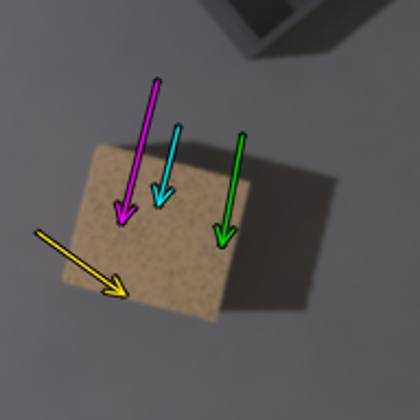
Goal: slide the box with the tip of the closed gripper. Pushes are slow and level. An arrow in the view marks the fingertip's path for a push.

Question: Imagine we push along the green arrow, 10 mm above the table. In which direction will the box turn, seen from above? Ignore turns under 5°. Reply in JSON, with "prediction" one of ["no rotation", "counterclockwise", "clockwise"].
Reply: {"prediction": "clockwise"}
